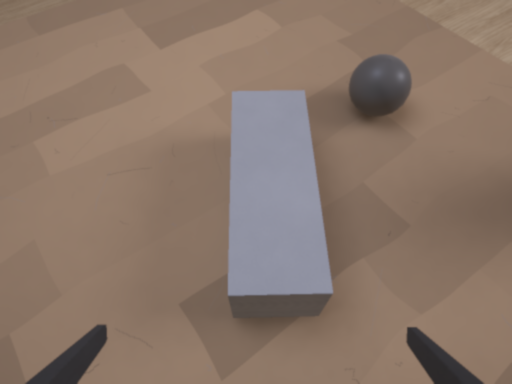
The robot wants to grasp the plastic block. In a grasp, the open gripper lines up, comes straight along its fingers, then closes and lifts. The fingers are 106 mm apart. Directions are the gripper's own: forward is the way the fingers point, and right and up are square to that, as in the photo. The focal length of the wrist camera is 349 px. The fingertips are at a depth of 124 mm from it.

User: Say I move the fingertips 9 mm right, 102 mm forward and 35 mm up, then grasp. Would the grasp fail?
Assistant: No

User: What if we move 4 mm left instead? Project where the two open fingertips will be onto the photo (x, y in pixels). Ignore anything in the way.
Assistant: [94, 332] and [394, 334]
